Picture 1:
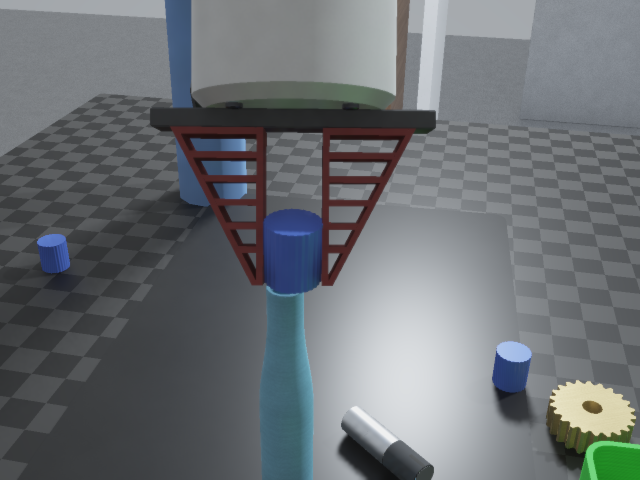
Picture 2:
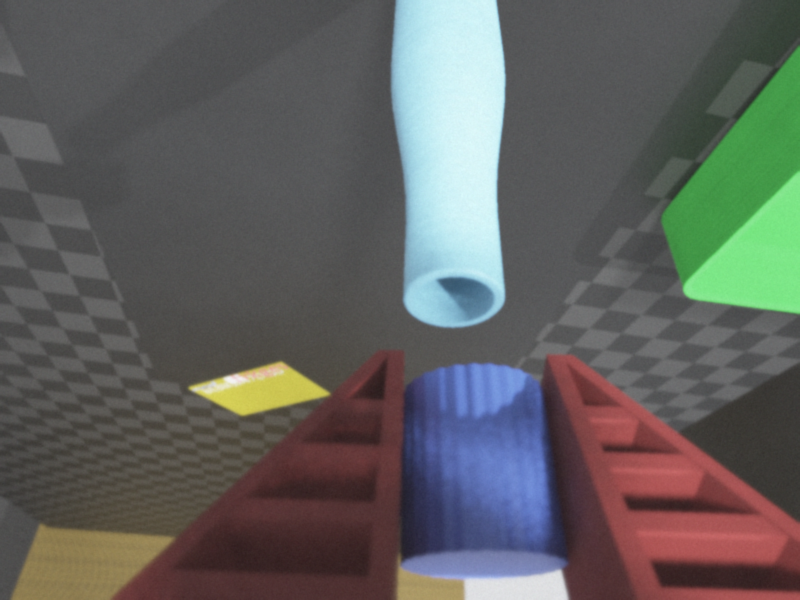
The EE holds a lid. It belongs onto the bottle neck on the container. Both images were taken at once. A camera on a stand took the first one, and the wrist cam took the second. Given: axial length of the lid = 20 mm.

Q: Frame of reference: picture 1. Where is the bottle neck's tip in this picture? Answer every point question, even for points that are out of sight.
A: [284, 286]
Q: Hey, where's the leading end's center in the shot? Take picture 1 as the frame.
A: [292, 278]
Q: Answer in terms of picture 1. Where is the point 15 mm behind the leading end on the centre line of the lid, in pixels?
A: [293, 237]
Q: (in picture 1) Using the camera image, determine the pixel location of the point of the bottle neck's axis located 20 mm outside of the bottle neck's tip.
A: [284, 233]
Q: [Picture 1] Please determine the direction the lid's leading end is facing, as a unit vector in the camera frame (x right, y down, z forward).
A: [-0.03, 0.88, 0.47]
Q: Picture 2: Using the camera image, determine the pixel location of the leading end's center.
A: [471, 396]
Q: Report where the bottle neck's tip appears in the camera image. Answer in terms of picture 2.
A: [453, 301]
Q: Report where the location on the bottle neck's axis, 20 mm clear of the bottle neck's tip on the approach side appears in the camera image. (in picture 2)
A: [458, 455]
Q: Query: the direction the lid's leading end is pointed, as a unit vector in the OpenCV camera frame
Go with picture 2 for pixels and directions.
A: [0.01, -0.82, 0.57]
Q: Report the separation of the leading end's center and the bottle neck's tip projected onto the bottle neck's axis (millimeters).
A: 8.8 mm
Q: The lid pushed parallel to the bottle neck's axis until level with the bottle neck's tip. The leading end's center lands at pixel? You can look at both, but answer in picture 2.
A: [468, 339]
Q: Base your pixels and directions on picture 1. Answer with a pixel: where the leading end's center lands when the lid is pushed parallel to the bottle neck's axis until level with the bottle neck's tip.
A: [292, 301]
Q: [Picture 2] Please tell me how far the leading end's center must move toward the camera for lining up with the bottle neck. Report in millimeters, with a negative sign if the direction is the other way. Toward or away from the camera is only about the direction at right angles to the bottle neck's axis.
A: +9.6
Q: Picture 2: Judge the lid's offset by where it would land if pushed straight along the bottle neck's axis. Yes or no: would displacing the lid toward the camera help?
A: Yes
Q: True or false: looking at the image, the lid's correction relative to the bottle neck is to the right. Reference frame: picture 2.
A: False
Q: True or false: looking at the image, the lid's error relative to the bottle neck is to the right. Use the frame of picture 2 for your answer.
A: True
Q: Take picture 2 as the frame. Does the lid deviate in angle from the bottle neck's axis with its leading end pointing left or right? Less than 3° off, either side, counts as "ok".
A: ok
